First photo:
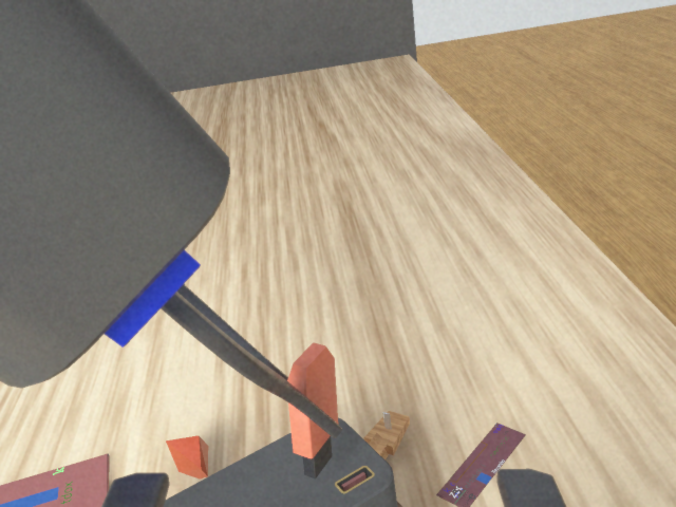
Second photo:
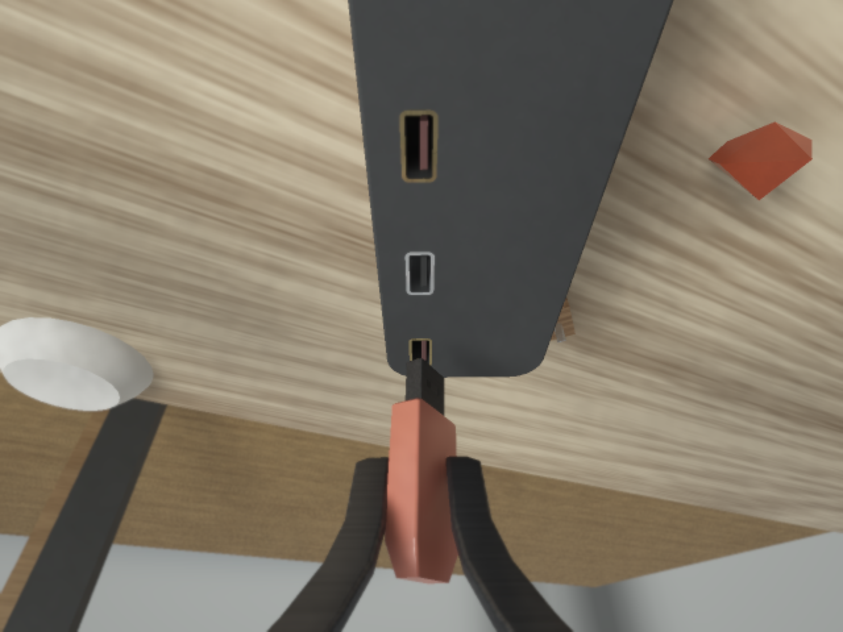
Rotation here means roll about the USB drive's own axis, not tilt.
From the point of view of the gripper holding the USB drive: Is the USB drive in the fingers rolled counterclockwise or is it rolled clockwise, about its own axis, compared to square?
Counterclockwise
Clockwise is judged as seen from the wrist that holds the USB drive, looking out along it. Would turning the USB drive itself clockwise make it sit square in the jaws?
Yes
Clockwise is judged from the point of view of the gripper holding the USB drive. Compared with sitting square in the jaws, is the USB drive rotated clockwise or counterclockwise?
Counterclockwise
